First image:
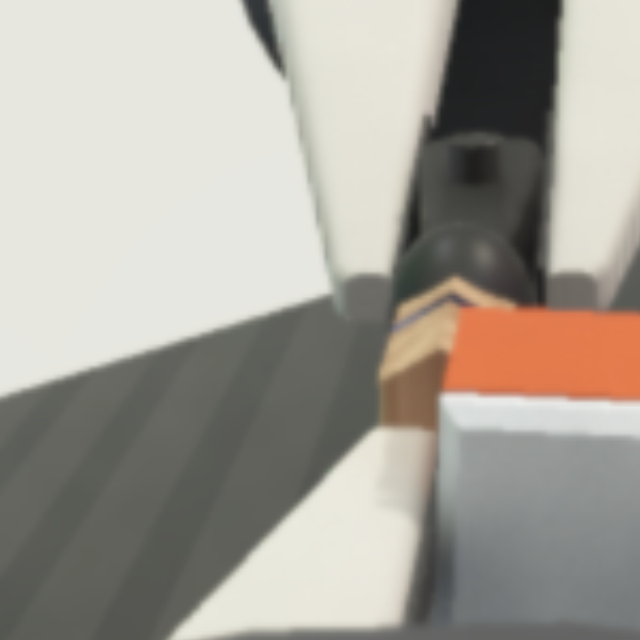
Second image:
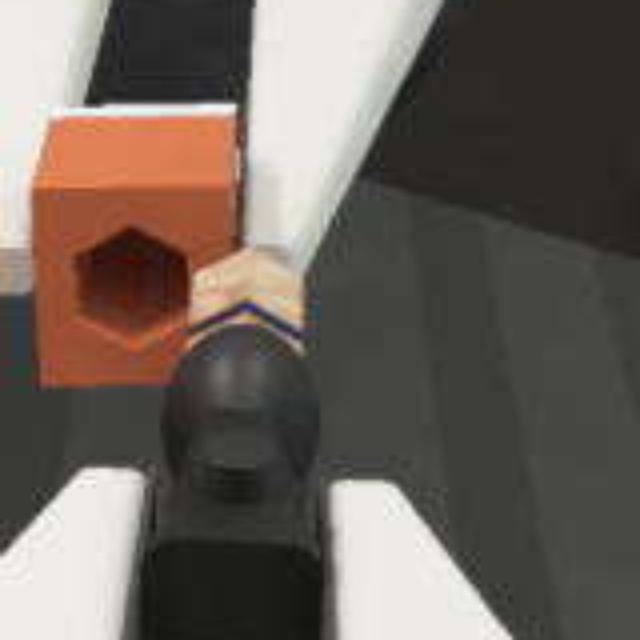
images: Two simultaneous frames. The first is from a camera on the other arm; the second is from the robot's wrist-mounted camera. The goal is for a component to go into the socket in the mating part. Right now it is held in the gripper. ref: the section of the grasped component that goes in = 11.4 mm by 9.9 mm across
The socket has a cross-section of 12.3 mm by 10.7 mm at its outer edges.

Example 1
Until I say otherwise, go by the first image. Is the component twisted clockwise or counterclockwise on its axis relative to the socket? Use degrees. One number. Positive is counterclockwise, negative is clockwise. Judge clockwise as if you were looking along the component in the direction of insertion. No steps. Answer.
-3
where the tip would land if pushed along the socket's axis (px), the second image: [247, 284]
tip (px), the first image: [441, 414]
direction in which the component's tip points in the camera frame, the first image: [-0.09, 0.34, -0.94]
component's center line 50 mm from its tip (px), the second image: [232, 575]
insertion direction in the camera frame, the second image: [0.11, -0.49, 0.87]
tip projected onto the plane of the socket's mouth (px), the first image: [437, 430]
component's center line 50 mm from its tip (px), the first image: [477, 250]
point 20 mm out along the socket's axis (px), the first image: [583, 362]
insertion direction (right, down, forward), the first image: [-0.09, 0.34, -0.94]
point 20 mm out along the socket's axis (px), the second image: [118, 379]
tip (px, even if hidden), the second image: [246, 302]
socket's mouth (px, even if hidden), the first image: [579, 440]
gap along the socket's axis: 4 mm
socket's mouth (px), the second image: [133, 287]
